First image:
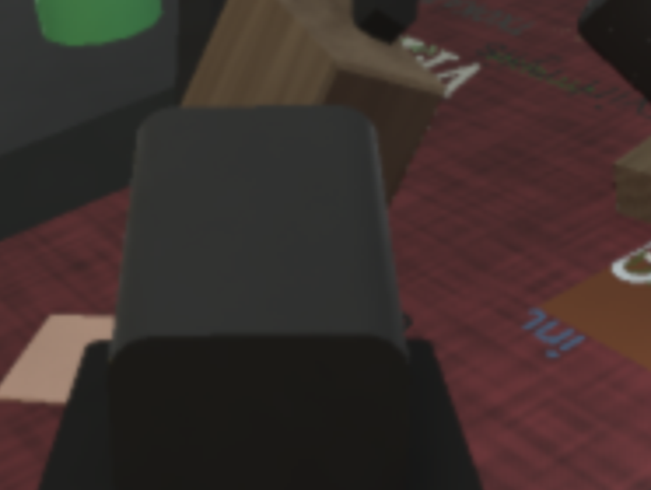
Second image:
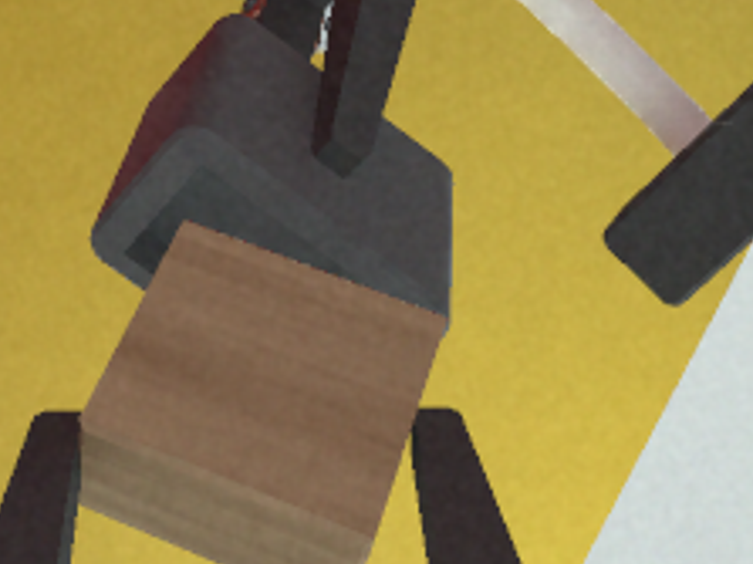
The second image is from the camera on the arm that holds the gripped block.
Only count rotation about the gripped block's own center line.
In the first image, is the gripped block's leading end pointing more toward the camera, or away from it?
toward
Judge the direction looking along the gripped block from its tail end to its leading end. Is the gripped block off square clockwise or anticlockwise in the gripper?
clockwise
